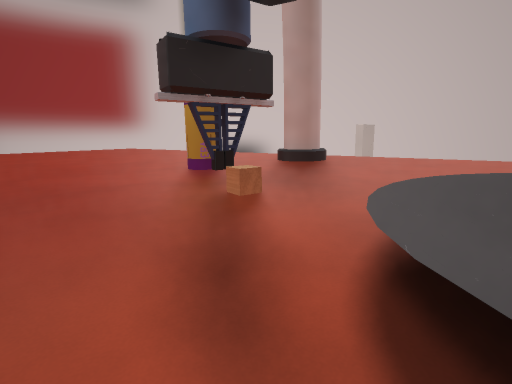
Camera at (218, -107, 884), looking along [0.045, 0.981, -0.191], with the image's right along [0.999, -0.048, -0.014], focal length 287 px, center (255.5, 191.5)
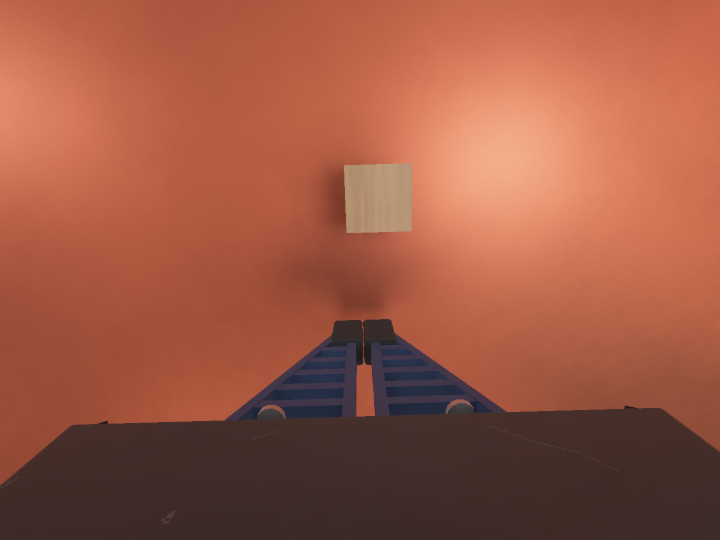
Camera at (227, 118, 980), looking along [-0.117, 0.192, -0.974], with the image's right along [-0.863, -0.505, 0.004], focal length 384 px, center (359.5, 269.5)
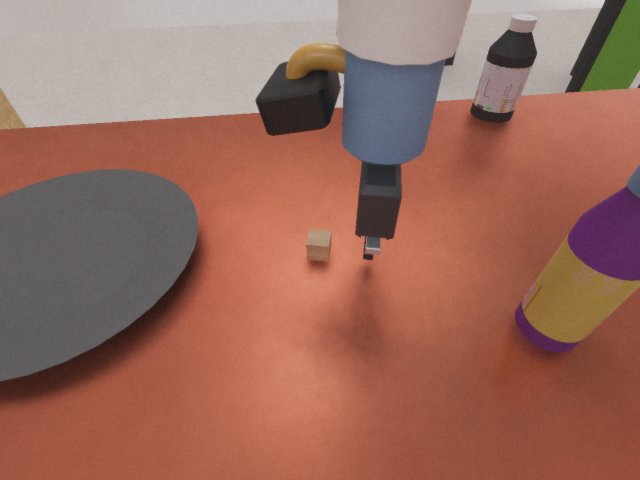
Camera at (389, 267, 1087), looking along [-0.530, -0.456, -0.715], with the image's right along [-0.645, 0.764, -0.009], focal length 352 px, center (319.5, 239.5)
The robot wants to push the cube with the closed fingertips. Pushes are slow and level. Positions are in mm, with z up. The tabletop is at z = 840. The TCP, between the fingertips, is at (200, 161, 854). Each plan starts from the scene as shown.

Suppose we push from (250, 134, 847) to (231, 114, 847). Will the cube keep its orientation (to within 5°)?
No.

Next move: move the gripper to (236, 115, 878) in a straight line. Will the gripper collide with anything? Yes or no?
No

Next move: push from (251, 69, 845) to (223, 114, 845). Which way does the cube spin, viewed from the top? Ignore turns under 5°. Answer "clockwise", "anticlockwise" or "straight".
straight

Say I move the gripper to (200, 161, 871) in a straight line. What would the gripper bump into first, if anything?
Nothing

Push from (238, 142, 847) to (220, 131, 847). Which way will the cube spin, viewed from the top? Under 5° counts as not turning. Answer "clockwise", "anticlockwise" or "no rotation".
anticlockwise

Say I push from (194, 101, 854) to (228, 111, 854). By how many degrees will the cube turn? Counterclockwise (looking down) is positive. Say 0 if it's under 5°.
61
